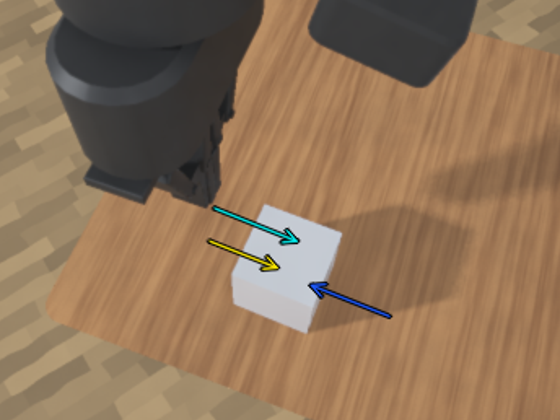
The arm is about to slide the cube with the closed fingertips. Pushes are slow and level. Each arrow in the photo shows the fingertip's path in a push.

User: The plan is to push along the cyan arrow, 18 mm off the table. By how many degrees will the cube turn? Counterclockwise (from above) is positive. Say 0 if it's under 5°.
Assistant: -37

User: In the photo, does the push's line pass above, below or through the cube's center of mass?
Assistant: Above it

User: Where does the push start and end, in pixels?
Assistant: From [214, 208] to [296, 241]
